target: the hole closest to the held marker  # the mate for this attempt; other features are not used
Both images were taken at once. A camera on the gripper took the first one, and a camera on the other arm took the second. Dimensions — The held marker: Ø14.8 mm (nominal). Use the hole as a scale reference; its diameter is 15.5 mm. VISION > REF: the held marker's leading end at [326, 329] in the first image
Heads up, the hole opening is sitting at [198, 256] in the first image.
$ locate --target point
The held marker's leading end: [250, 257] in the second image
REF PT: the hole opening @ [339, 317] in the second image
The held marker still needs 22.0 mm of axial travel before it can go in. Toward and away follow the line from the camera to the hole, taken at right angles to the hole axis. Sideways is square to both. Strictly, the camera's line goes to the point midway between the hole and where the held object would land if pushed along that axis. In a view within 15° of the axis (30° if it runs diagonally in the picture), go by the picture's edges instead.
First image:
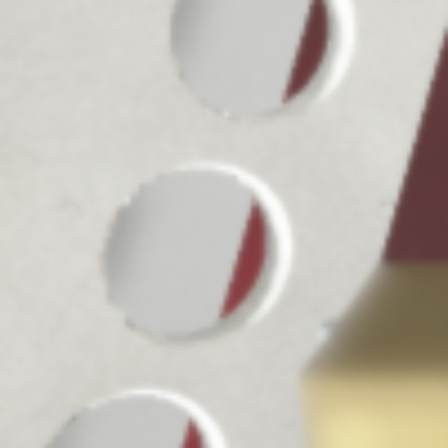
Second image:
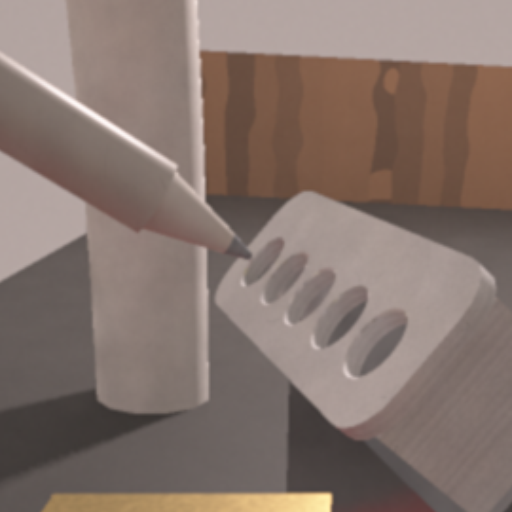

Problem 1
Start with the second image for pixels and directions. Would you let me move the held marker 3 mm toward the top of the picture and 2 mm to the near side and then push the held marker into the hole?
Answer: No. Swing the held marker's rear end 9° toward the top of the picture and 4° to the near side, pivoting on its leading end. Then make that move, and guide it straight in.
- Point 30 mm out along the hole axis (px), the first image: [344, 319]
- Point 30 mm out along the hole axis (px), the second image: [231, 221]
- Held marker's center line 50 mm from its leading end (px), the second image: [13, 110]
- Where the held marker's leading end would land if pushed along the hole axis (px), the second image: [328, 324]
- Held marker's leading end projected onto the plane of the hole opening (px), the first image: [221, 282]
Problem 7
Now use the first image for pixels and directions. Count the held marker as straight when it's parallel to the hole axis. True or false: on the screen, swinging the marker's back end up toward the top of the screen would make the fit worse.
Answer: False
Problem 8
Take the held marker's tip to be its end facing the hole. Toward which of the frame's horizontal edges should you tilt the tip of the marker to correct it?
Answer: Toward the bottom edge
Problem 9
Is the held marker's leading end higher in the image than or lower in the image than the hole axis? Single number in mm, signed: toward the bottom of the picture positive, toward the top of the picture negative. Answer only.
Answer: 1
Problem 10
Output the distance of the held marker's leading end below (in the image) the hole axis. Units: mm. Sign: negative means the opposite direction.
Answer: 1
